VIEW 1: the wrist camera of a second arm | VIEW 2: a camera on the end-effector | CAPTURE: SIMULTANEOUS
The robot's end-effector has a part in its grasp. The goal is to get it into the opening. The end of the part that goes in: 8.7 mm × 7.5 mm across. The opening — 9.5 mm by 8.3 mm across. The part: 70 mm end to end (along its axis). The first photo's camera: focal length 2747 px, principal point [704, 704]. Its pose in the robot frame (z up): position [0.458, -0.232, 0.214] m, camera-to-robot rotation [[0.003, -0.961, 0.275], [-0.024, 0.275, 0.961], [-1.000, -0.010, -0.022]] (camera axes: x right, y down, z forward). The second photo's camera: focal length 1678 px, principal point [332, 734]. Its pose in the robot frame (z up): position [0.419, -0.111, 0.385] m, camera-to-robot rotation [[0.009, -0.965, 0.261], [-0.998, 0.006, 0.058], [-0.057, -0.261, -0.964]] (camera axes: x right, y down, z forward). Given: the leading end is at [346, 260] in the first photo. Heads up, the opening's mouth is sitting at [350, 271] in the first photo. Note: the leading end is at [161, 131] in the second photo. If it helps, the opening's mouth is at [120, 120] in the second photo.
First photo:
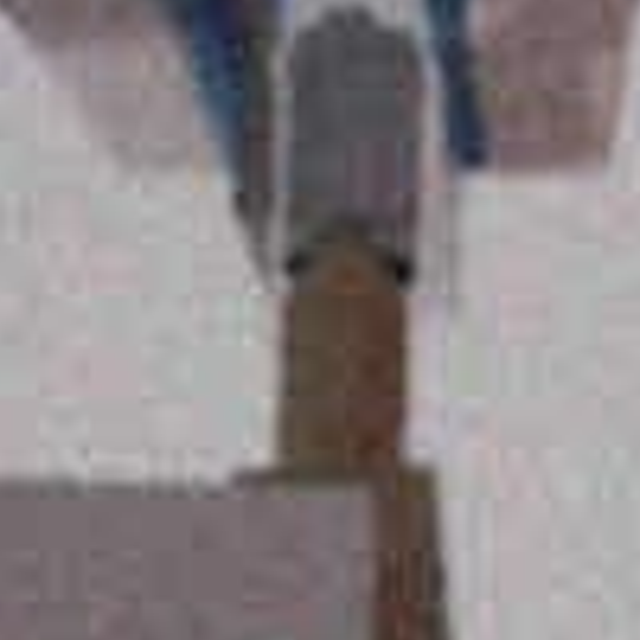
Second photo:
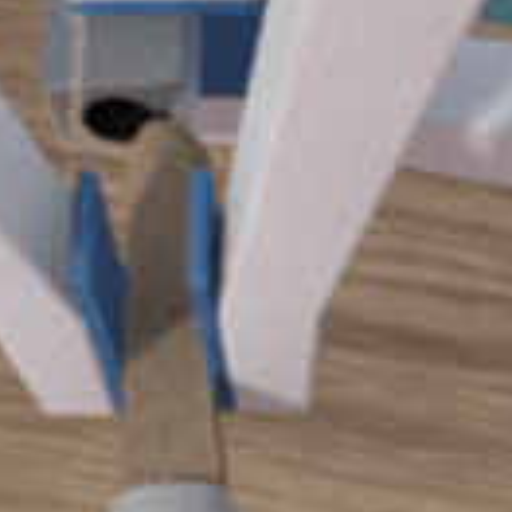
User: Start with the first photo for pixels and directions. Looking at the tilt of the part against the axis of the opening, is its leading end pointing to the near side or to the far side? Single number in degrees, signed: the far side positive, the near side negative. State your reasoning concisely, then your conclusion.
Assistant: Leading end at [346, 260]
10 mm back along its center line: [342, 414]
If it were straight, that would be at [339, 419]
The difference has a component of 5.0 px to the near side
At about 6.47 px/mm, that's 5.0 / 6.47 = 0.8 mm
Its back end leans asin(0.8 / 10) = 5° that way, so its leading end points to the far side
=> 5
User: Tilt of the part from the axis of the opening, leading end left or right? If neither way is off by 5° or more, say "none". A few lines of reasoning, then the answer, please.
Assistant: Leading end at [346, 260]
10 mm back along its center line: [342, 414]
If it were straight, that would be at [339, 419]
The difference has a component of 2.5 px right
At about 17.55 px/mm, that's 2.5 / 17.55 = 0.1 mm
Its back end leans asin(0.1 / 10) = 1° that way, so its leading end points left
=> none
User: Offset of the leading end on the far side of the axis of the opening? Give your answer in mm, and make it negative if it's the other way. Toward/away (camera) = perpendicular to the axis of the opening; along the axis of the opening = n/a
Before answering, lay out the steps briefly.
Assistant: The first photo: leading end at [346, 260], opening at [350, 271]
The second photo: leading end at [161, 131], opening at [120, 120]
Let g be the gap along the axis, d the offset away from the first photo's camera, and s the offset to the right in the first photo
s ≈ -0.3 mm
In the first photo it looks -0.6 mm out along the axis: 0.91 g + 0.42 d = -0.6
In the second photo it looks 4.3 mm across the axis (right is positive): -1.0 d + 0.09 s = 4.3
Solving: g = 1.3 mm, d = -4.3 mm
=> -4.3
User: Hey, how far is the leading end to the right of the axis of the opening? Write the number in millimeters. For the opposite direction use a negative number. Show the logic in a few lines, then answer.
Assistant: Leading end at [346, 260], opening at [350, 271]
Gap along the axis ≈ 1.3 mm
Pushed straight in, it lands at [346, 240]
Its miss has a component of 4.4 px left
Scale that way ≈ 16.95 px/mm
Offset = 4.4 / 16.95 = 0.3 mm
=> -0.3
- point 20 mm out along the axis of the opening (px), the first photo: [337, 586]
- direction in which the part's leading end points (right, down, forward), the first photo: [-0.02, -0.94, 0.35]
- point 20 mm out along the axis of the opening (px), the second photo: [112, 290]
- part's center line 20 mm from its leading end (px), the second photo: [169, 303]
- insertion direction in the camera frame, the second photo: [0.01, -0.97, 0.26]
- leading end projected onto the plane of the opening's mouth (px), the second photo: [161, 120]
